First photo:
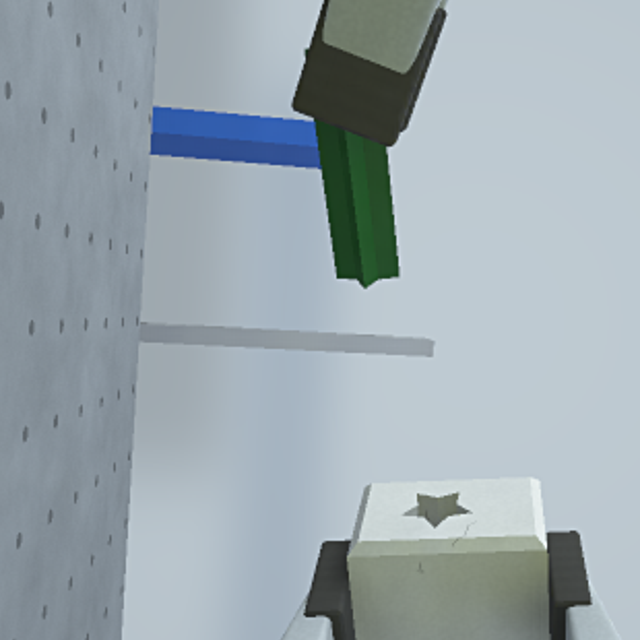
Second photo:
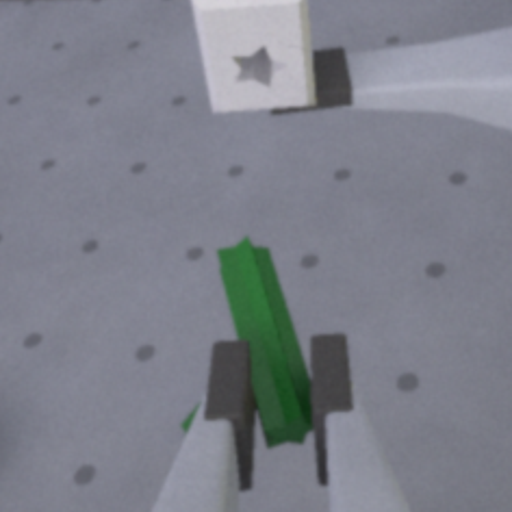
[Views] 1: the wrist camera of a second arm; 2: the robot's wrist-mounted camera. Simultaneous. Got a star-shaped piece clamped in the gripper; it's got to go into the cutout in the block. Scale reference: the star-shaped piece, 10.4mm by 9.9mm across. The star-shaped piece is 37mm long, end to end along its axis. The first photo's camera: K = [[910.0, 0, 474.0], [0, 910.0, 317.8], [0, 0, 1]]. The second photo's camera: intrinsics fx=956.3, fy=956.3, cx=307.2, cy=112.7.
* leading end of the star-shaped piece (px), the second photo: (240, 254)
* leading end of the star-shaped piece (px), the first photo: (369, 272)
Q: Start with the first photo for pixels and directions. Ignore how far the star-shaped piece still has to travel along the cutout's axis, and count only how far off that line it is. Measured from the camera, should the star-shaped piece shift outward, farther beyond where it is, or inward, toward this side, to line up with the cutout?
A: Inward
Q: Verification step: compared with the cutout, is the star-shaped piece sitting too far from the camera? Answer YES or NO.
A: YES
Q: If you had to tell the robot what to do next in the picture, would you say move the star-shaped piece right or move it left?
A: I'd say move it right.
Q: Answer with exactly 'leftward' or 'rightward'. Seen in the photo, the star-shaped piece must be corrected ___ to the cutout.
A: rightward
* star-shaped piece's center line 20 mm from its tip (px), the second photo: (266, 343)
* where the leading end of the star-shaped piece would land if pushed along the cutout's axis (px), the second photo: (241, 98)
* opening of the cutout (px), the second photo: (257, 67)
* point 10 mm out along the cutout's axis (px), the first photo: (433, 456)
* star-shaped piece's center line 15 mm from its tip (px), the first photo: (359, 188)
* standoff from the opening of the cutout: 42 mm
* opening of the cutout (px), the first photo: (436, 507)
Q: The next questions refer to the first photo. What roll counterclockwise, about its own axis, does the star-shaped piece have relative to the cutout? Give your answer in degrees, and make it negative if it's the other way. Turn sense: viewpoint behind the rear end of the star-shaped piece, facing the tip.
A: -2
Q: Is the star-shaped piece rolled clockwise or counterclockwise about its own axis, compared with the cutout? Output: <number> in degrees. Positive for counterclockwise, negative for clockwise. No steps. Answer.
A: -2
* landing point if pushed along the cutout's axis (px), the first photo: (389, 497)
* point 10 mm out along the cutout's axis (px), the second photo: (258, 100)
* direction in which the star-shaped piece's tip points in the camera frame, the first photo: [0.04, 0.85, 0.53]
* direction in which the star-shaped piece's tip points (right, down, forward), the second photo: [-0.27, -0.68, 0.68]
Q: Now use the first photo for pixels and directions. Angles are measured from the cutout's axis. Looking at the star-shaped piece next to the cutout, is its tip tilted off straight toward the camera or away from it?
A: Its tip is tilted off away from the camera.
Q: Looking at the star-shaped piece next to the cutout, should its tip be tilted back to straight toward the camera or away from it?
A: Its tip should be tilted back toward the camera.
